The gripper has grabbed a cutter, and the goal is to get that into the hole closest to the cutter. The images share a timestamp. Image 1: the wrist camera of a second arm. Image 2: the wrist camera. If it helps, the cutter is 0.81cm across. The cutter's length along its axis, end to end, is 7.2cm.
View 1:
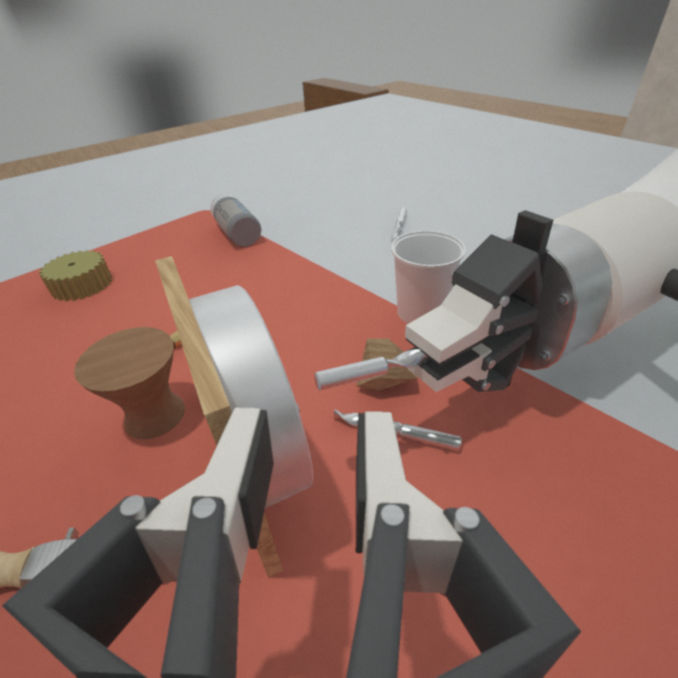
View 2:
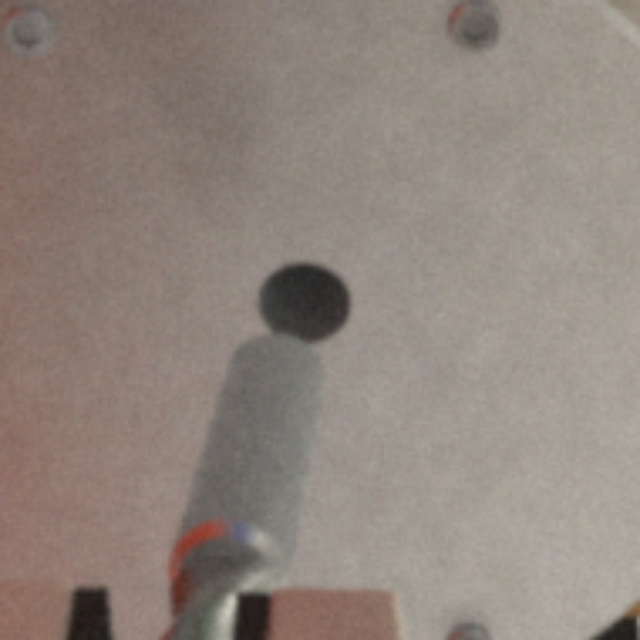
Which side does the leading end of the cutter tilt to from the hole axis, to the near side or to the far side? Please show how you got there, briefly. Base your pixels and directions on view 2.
If it were straight, the cutter would be seen about 33° from end-on
It's seen about 26° from end-on
Its back end leans 33 - 26 = 7° to the near side, so its leading end points to the far side
So: far side
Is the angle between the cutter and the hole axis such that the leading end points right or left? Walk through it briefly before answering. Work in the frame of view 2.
Leading end at [277, 374]
30 mm back along its center line: [231, 563]
If it were straight, that would be at [254, 611]
The difference has a component of 27.4 px left
At about 14.73 px/mm, that's 27.4 / 14.73 = 1.9 mm
Its back end leans asin(1.9 / 30) = 4° that way, so its leading end points right
So: right
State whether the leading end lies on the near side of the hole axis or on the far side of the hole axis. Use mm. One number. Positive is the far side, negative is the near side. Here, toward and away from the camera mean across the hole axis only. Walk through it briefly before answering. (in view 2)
View 2: leading end at [277, 374], hole at [304, 303]
View 1: leading end at [316, 381], hole at [274, 388]
Let g be the gap along the axis, d the offset away from view 2's camera, and s the offset to the right in view 2
s ≈ -1.8 mm
In view 2 it looks 5.9 mm out along the axis: 0.51 g + 0.86 d + 0.01 s = 5.9
In view 1 it looks 17.2 mm out along the axis: 0.99 g - 0.1 d + 0.09 s = 17.2
Solving: g = 17.2 mm, d = -3.3 mm
So: -3.3
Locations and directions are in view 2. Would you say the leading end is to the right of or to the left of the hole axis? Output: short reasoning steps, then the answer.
Leading end at [277, 374], hole at [304, 303]
Gap along the axis ≈ 17.2 mm
Pushed straight in, it lands at [287, 269]
Its miss has a component of 19.8 px left
Scale that way ≈ 11.26 px/mm
Offset = 19.8 / 11.26 = 1.8 mm
So: left
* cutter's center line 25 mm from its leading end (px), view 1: [370, 368]
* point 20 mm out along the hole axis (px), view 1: [318, 372]
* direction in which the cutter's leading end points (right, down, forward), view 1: [-0.95, 0.20, -0.25]
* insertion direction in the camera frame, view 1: [-0.90, 0.32, -0.31]
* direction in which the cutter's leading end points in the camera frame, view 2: [0.09, -0.36, 0.93]
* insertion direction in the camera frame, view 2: [0.04, -0.48, 0.88]
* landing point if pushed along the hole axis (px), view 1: [278, 396]
